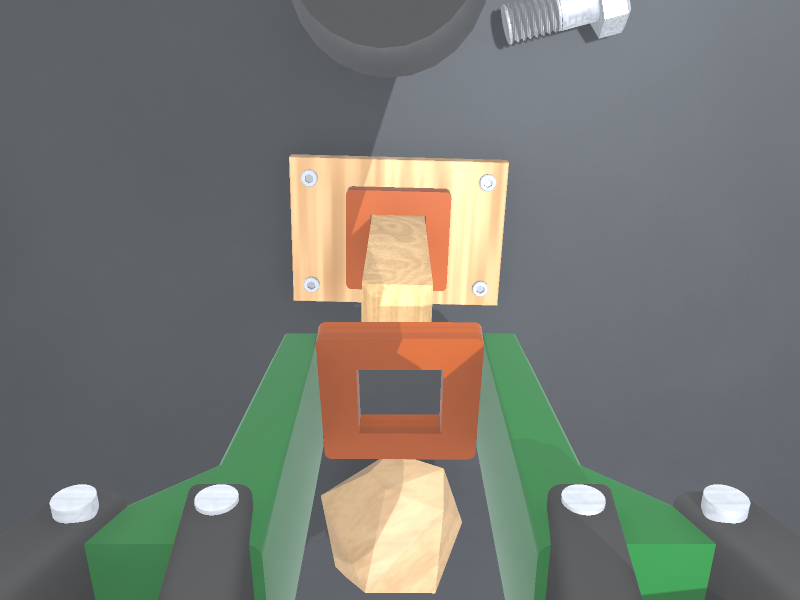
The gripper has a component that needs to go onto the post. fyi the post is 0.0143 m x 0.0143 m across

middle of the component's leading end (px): [400, 384]
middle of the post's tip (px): [396, 321]
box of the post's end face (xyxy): [370, 296, 423, 345]
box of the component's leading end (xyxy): [318, 321, 481, 439]
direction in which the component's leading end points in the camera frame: [0.00, -0.55, 0.84]
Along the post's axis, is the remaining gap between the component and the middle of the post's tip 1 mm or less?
no
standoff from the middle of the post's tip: 14.5 mm
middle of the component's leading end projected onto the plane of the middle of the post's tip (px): [400, 350]
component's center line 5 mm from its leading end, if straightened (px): [400, 397]
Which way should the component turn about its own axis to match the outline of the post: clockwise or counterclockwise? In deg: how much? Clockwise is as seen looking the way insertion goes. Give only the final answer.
clockwise, 1.5°
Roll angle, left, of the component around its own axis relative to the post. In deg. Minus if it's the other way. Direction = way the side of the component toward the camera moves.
1.5
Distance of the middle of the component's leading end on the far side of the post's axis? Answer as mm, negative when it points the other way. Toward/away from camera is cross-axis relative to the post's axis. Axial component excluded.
6.5
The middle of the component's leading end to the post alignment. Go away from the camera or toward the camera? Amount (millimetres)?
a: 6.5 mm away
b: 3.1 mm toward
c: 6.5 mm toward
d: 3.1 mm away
c
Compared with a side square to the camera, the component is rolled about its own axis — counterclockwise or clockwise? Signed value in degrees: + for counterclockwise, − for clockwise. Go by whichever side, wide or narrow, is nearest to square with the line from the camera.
0.2
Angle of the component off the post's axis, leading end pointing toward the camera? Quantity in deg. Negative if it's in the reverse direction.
12.0
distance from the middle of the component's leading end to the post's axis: 6.5 mm
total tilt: 12.0°
